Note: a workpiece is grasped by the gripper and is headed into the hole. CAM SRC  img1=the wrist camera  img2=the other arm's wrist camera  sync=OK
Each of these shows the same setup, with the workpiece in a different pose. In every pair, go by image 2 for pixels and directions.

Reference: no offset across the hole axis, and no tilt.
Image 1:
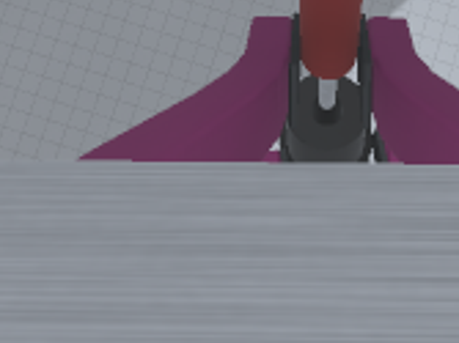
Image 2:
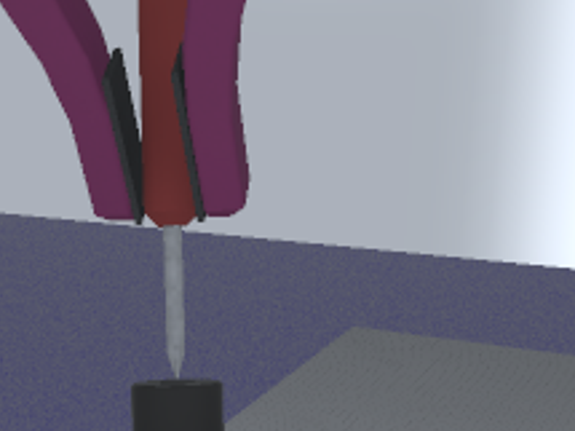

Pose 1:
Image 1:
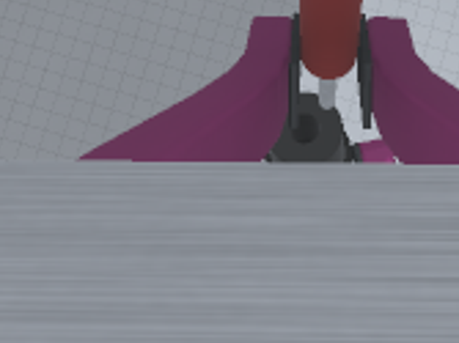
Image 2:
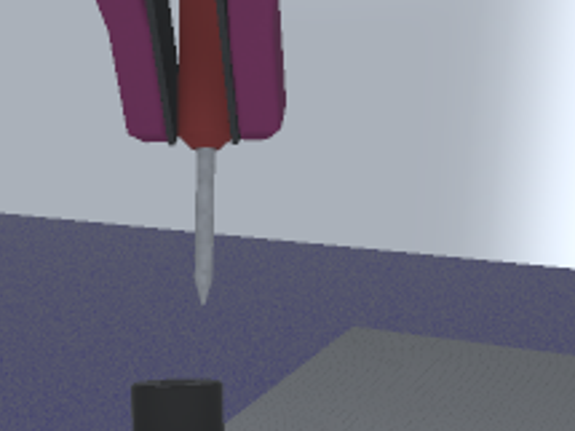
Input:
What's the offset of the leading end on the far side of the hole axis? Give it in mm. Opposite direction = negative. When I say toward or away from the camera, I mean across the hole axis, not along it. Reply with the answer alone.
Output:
-1
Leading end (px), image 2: (203, 305)
